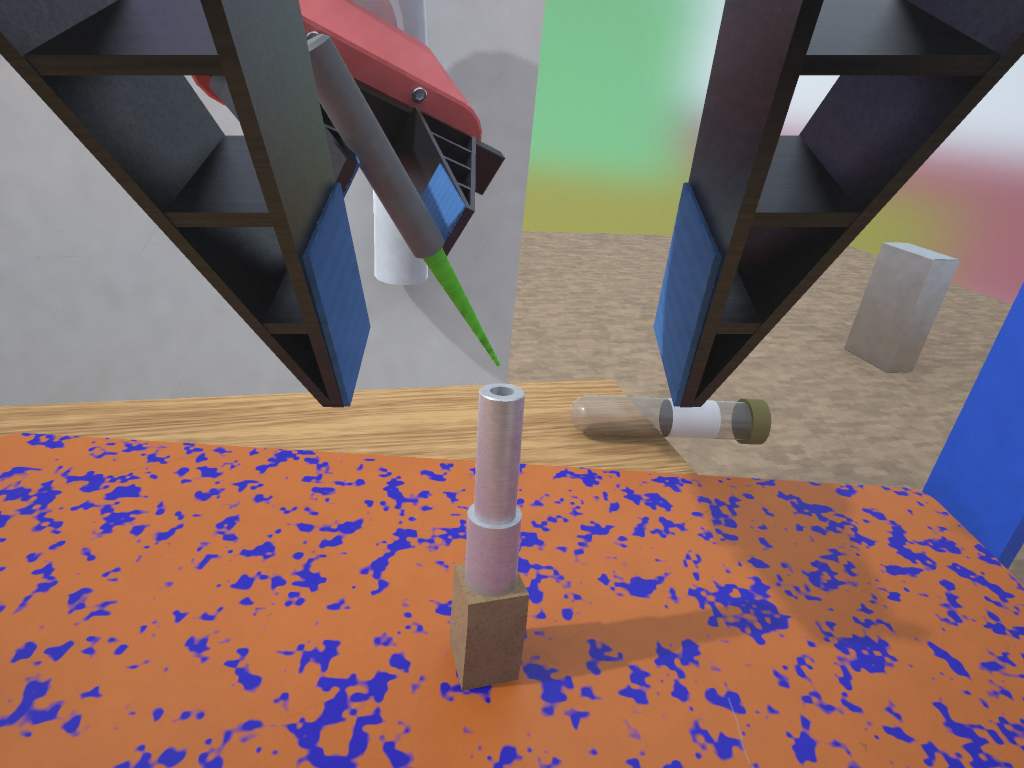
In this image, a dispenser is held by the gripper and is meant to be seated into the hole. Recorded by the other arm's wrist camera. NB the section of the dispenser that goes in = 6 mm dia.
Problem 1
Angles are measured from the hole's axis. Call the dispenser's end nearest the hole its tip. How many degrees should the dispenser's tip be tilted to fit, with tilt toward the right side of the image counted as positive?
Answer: -26°

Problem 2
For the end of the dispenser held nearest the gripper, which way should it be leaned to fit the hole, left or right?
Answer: right

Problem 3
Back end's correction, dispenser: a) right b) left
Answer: a

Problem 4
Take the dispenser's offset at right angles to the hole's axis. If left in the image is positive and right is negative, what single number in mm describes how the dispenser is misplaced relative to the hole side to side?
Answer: +1.6 mm

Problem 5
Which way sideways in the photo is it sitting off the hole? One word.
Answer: left

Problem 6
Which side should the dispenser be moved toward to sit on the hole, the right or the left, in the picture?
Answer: right

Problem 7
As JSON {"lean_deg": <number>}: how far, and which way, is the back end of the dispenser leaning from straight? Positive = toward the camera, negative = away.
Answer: {"lean_deg": 23}

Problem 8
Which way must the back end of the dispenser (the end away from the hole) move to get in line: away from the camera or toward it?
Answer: Away from the camera

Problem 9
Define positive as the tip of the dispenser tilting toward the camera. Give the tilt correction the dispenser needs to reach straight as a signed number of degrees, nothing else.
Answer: 23
